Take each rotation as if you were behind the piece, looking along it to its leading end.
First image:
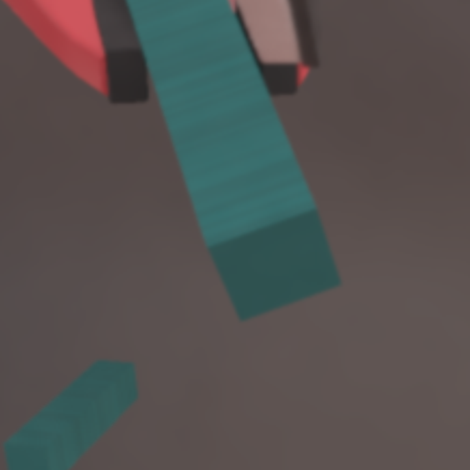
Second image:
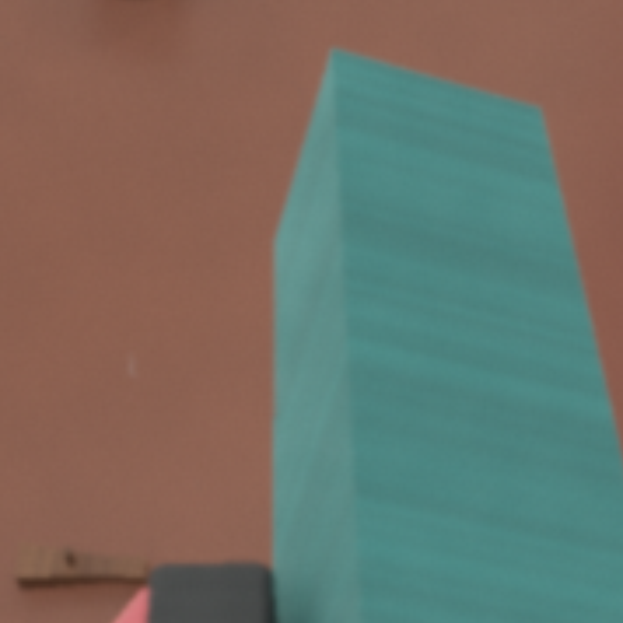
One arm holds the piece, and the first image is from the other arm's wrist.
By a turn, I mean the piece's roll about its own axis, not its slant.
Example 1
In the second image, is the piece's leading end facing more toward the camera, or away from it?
Away
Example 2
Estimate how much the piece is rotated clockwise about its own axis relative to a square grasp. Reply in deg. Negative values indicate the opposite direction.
18
